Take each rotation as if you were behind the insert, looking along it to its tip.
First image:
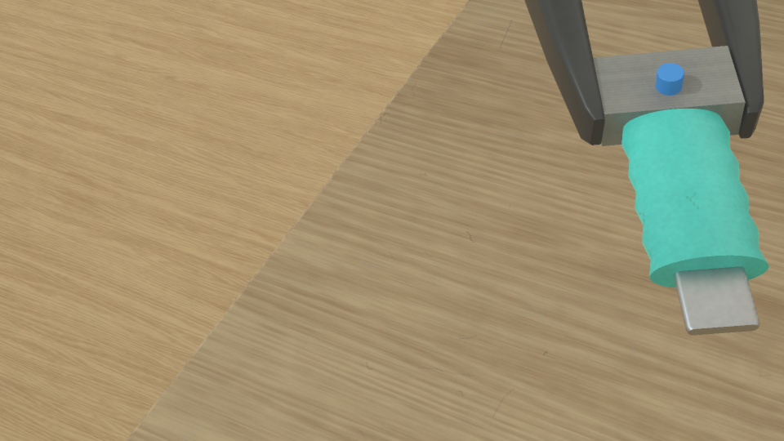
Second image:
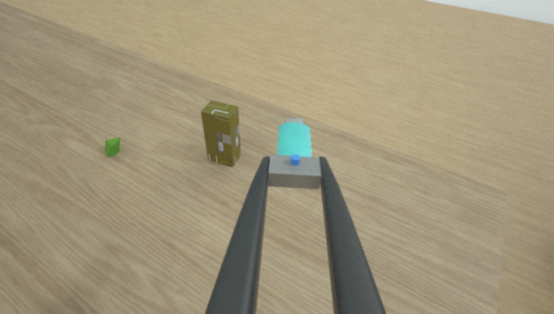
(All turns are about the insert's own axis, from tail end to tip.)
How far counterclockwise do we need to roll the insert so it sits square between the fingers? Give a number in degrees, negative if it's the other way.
+3
